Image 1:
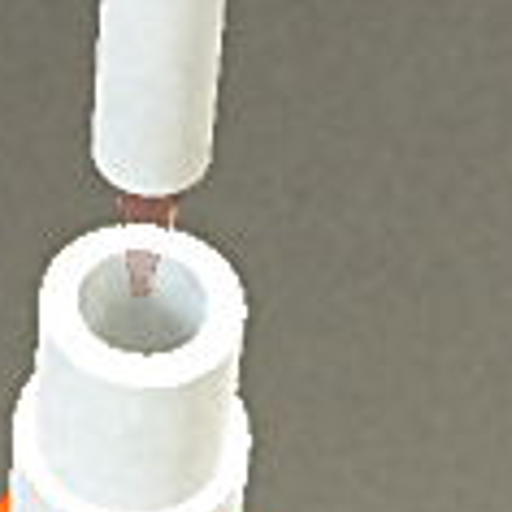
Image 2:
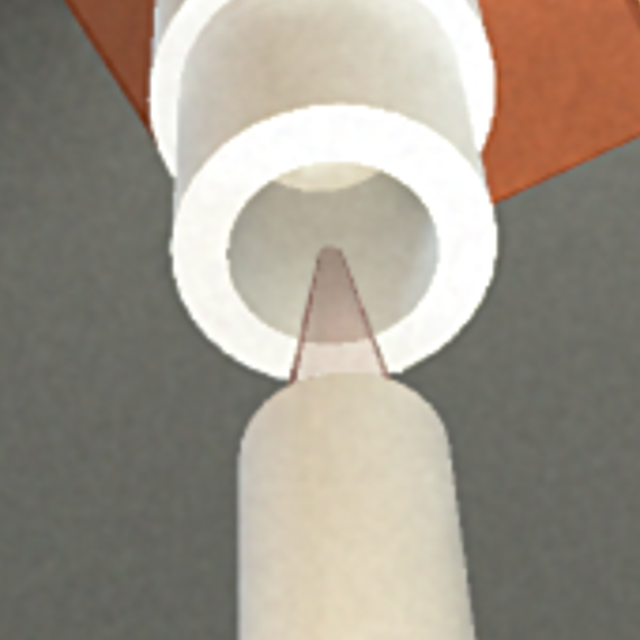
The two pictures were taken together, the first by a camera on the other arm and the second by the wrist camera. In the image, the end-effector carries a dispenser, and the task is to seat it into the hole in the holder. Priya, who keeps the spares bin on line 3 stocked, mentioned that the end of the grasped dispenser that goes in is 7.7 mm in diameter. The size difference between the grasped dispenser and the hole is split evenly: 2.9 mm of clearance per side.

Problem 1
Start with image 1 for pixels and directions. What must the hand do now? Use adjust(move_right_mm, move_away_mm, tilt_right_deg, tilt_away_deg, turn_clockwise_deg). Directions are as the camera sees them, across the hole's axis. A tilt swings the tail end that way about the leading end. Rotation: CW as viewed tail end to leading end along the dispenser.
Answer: adjust(0.3, -0.4, 0, 0, 0)
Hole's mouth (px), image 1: (142, 301)
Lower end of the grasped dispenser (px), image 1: (140, 291)
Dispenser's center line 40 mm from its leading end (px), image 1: (161, 17)
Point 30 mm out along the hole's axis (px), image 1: (160, 100)
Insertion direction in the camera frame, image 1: [-0.02, 0.78, 0.63]
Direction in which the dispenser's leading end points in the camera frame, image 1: [-0.01, 0.78, 0.63]
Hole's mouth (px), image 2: (333, 254)
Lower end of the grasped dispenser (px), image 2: (330, 256)
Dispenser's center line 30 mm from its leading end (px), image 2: (351, 558)
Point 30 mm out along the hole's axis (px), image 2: (357, 553)
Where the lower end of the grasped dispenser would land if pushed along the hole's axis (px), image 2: (330, 248)
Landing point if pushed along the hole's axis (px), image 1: (139, 298)
